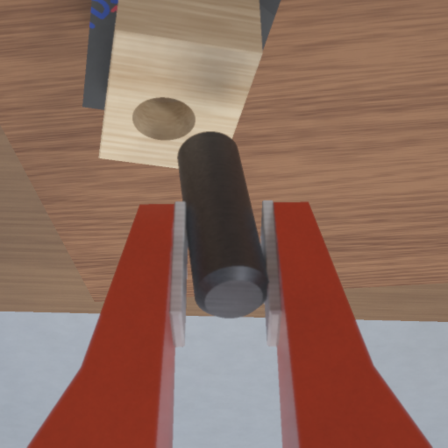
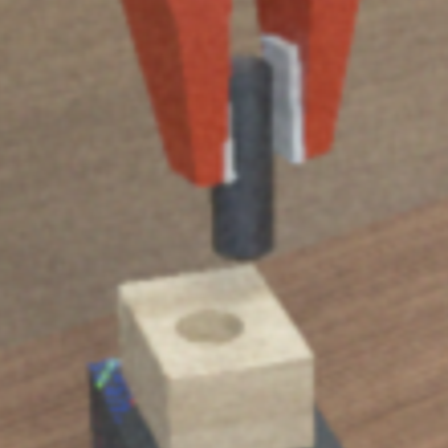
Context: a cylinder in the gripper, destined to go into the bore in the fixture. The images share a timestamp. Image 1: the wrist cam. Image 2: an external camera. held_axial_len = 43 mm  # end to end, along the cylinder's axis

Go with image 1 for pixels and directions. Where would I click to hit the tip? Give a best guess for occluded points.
[207, 151]
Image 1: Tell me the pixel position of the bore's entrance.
[163, 119]
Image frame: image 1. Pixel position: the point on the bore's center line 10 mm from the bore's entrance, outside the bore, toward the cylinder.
[162, 151]
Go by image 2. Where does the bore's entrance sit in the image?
[209, 327]
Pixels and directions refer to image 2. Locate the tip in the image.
[243, 255]
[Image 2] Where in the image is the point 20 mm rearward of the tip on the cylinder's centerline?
[242, 165]
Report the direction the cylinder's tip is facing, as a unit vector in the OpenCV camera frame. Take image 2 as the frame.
[0.02, 0.97, 0.25]
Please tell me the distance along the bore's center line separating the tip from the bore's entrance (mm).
13.0
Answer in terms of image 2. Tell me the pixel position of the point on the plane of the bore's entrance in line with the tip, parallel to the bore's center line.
[243, 308]
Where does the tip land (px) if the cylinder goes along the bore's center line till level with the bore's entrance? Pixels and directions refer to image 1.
[207, 108]
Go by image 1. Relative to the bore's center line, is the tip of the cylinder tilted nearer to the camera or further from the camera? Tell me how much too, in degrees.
13 degrees further
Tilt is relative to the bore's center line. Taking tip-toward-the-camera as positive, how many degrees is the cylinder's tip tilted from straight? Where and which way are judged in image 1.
-13 degrees
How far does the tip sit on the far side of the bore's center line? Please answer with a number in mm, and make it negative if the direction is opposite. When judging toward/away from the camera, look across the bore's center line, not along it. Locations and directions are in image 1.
-4.1
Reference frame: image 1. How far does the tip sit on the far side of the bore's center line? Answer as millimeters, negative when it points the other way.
-4.1
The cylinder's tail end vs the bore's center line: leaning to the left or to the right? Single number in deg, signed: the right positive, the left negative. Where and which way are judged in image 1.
+6
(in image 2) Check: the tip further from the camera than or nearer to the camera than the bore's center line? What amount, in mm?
8.1 mm further
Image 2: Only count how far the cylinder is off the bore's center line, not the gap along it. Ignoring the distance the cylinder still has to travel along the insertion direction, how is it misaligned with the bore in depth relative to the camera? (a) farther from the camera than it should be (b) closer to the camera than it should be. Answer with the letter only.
a
